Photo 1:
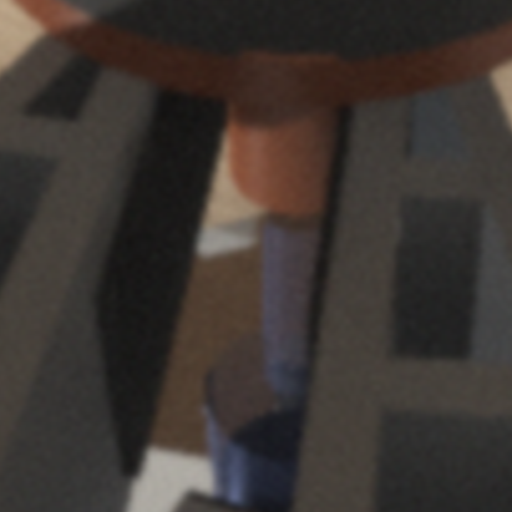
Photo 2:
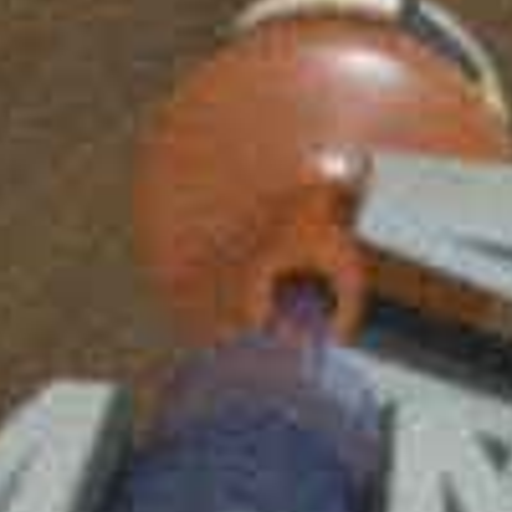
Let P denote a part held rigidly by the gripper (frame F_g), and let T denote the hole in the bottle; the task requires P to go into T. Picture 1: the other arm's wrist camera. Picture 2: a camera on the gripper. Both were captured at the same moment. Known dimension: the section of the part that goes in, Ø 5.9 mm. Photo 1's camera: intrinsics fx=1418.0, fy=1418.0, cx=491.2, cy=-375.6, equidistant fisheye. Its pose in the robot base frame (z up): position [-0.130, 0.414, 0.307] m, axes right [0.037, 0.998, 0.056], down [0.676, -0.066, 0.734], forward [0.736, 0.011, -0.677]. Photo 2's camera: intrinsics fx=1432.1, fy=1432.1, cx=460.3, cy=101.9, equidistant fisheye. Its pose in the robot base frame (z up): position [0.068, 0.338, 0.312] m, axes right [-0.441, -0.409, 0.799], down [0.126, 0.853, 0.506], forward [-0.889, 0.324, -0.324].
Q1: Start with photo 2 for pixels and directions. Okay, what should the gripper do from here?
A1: It's lined up and straight, so push it straight in.
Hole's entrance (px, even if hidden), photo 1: (297, 167)
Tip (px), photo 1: (297, 210)
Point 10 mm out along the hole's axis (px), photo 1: (297, 260)
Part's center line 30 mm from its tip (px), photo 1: (299, 443)
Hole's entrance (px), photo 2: (303, 298)
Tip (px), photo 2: (298, 317)
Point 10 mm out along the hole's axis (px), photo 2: (292, 342)
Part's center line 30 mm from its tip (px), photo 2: (256, 482)
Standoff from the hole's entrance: 4 mm
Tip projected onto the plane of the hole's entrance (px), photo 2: (303, 298)
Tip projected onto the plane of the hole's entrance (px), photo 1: (297, 167)
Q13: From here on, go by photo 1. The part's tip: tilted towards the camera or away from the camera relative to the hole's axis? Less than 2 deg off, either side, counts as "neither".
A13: neither
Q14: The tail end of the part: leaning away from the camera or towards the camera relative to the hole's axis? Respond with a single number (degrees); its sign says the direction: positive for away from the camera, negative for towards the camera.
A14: 0
